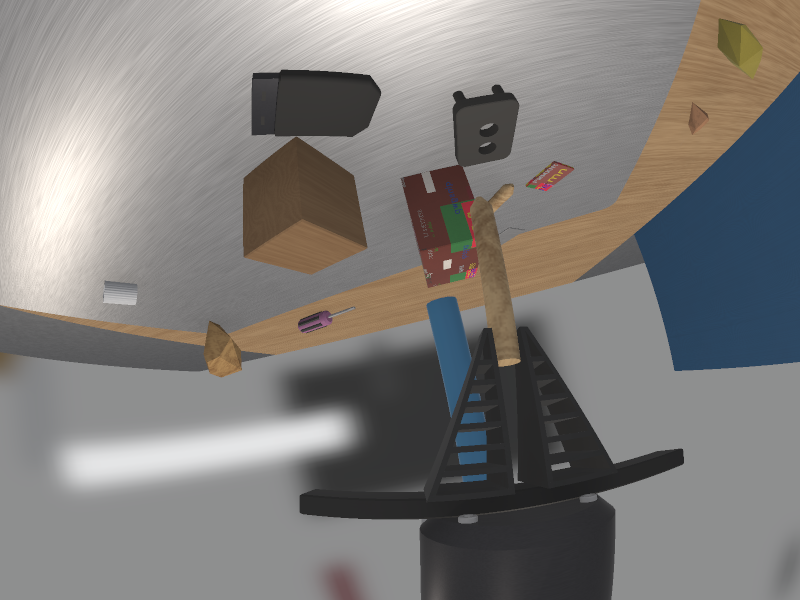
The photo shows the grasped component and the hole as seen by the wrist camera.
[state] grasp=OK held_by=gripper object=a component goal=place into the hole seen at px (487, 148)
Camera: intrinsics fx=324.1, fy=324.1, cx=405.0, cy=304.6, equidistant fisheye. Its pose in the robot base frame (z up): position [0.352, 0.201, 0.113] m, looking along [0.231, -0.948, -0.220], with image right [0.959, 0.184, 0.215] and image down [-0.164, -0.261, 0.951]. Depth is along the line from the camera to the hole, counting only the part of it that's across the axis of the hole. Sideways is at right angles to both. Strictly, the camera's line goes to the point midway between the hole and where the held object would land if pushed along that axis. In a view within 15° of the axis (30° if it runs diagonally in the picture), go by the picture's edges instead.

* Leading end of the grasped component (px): [479, 199]
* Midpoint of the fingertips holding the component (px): [502, 331]
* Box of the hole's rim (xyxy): [478, 142, 496, 154]
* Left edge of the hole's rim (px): [478, 151]
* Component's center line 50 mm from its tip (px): [498, 308]
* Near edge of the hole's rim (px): [485, 143]
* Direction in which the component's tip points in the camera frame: [-0.02, -0.91, 0.42]
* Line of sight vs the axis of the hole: 55°
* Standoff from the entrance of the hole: 34.9 mm
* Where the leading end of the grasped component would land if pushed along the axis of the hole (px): [455, 138]
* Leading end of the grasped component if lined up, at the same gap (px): [511, 205]
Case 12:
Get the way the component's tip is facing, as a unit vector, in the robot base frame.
[0.23, -0.17, -0.96]
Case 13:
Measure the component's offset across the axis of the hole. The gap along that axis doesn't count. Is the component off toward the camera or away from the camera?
toward the camera
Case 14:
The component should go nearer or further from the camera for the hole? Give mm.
Further, 17.4 mm.
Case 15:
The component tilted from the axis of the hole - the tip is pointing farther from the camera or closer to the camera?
Farther
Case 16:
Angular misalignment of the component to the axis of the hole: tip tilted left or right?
Right
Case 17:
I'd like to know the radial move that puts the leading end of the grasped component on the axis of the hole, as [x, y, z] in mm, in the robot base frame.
[20.3, -6.9, 0.0]
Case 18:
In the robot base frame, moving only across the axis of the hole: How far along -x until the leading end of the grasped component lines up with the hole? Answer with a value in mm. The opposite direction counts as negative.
-20.3
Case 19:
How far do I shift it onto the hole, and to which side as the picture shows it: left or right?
12.5 mm to the right
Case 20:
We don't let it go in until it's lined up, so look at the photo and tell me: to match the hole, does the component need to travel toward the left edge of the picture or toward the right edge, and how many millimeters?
Toward the right edge, 12.5 mm
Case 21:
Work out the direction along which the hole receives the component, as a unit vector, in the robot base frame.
[0.00, 0.00, -1.00]
